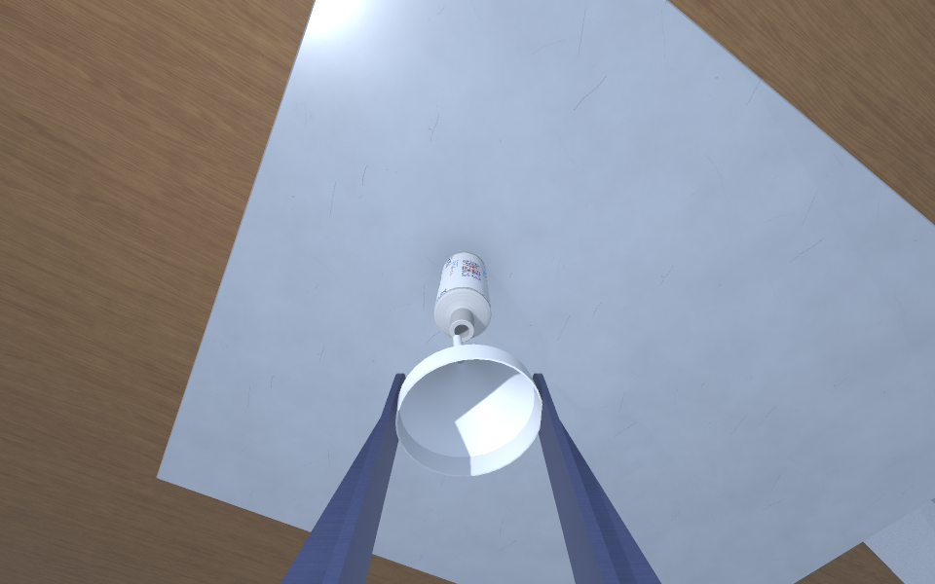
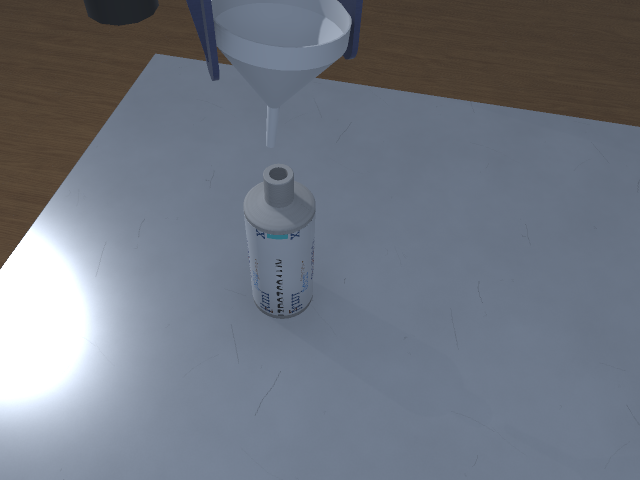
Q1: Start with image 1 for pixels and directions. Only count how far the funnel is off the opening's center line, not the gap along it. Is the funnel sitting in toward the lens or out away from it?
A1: in
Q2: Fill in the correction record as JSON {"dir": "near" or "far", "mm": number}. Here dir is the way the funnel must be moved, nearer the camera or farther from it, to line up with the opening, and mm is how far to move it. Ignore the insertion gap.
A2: {"dir": "far", "mm": 4.6}
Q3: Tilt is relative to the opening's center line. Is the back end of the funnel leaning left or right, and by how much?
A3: Right, 6°
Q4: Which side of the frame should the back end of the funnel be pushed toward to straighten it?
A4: Left
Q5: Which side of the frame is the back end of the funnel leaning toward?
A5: Right
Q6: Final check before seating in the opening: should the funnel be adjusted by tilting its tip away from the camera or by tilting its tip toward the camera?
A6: It should be adjusted by tilting its tip 2° toward the camera.
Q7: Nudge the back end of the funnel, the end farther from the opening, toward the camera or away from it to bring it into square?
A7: Away from it
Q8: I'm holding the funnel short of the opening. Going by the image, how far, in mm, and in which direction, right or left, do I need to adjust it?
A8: 2.7 mm, right
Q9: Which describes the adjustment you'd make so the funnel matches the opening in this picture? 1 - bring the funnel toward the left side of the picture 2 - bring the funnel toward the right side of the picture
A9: 2
